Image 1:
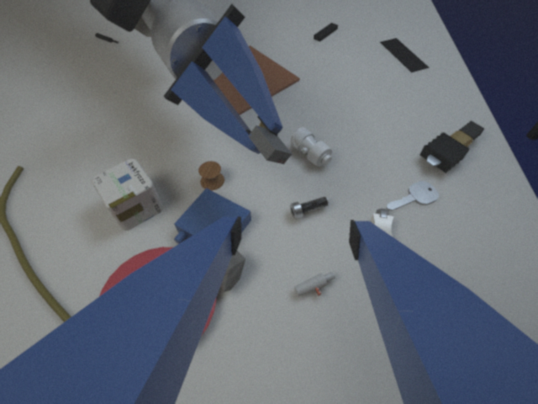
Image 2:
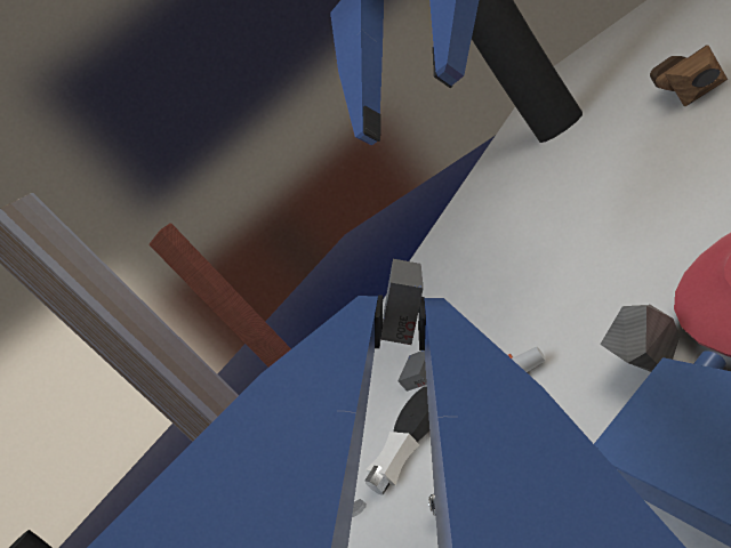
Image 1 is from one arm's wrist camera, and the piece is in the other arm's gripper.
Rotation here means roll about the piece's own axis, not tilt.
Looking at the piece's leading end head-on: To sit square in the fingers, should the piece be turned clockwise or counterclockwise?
Clockwise
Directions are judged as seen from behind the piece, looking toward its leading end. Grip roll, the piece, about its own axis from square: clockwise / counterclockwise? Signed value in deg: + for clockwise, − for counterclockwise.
9
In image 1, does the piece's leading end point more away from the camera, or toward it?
Toward
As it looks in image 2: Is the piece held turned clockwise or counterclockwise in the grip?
Clockwise
